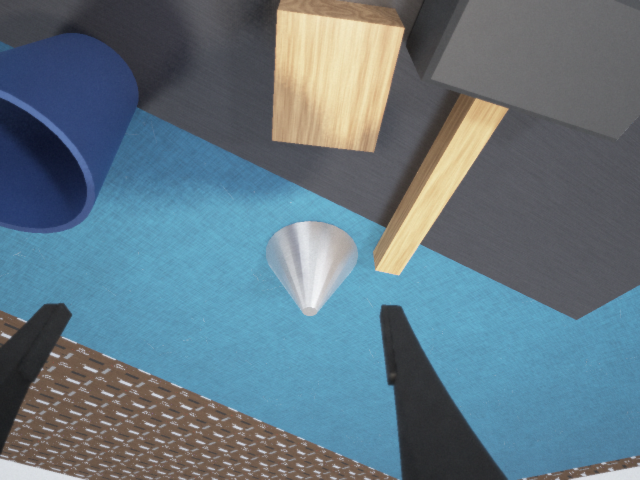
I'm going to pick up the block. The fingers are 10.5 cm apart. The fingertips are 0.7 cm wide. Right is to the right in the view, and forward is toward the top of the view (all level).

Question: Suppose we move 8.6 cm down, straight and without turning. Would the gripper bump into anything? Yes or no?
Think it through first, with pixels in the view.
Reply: Path of the gripper's tip: [223, 309] to [256, 167]
Height above the table: 16.8 cm to 8.3 cm
Nothing is in the way.
Answer: No

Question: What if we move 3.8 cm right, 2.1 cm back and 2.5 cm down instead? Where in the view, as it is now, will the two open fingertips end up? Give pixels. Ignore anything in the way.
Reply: [209, 290] and [461, 292]

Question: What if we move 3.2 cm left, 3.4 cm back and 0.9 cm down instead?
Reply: [39, 340] and [292, 342]

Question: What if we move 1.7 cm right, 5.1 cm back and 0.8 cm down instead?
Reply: [167, 364] and [405, 366]

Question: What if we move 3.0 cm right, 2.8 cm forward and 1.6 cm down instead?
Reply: [147, 214] and [479, 215]

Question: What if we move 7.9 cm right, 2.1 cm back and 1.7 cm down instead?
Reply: [307, 306] and [568, 307]

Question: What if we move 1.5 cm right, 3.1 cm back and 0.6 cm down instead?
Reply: [147, 343] and [408, 344]

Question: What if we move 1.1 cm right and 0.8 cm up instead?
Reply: [91, 327] and [417, 329]

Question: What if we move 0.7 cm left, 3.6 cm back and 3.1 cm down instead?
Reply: [119, 301] and [348, 302]
